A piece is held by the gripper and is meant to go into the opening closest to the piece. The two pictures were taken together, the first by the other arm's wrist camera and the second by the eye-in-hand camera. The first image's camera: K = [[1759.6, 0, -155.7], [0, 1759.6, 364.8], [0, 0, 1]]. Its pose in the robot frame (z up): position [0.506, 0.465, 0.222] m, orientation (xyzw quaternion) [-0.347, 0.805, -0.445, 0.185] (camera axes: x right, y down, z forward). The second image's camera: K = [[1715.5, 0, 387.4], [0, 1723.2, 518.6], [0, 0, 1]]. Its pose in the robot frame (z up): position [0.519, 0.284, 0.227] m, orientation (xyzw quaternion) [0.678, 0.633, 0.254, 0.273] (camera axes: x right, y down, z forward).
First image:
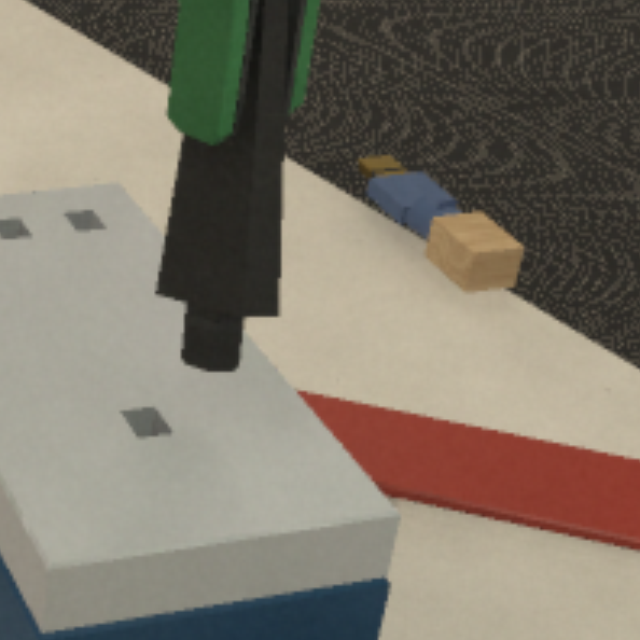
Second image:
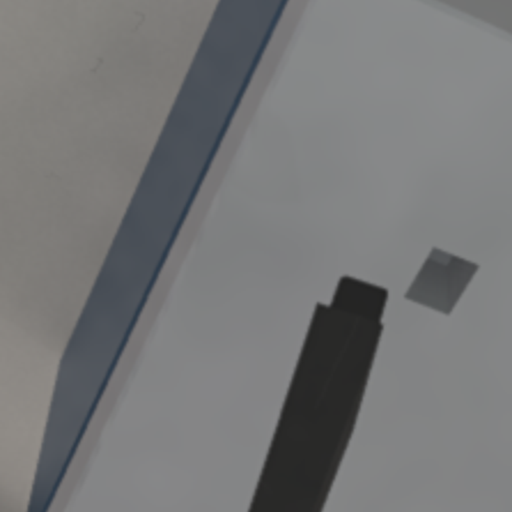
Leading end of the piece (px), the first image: [209, 367]
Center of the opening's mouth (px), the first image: [146, 422]
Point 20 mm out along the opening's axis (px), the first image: [161, 305]
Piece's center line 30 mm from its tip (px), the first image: [230, 163]
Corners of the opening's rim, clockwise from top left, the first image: [119, 411], [154, 406], [174, 433], [138, 438]
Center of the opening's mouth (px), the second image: [441, 281]
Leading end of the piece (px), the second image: [361, 299]
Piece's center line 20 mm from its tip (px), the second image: [305, 455]
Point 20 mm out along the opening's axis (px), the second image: [445, 401]
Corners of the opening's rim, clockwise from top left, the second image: [433, 246], [480, 265], [448, 315], [403, 297]
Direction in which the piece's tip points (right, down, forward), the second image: [0.27, -0.82, 0.50]
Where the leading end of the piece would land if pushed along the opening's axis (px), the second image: [362, 254]
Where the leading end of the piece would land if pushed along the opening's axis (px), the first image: [202, 412]

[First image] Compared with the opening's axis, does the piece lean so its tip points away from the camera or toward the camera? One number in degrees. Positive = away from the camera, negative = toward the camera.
-21

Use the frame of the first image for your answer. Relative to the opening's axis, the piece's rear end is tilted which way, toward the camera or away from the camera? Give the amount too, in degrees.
Away, 21°

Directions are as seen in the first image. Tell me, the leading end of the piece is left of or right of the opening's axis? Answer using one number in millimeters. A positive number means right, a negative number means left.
+7.9

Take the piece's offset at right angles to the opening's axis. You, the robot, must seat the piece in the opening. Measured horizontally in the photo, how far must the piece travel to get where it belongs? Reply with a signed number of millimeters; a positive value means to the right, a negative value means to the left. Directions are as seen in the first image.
-7.9 mm

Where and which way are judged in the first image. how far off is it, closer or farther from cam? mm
farther, 4.7 mm

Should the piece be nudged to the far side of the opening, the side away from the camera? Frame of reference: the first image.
No

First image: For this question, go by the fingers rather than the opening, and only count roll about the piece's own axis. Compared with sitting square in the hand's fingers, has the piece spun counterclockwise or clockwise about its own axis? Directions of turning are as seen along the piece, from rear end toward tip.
Clockwise

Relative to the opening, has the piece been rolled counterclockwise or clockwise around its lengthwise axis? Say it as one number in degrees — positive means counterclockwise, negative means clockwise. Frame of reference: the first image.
+14

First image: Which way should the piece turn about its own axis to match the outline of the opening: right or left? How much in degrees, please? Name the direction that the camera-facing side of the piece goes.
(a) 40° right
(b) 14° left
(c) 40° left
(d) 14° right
b

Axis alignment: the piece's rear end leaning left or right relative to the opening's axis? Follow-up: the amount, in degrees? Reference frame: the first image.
Left, 2°

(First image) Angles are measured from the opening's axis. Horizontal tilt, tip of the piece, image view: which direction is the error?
Right
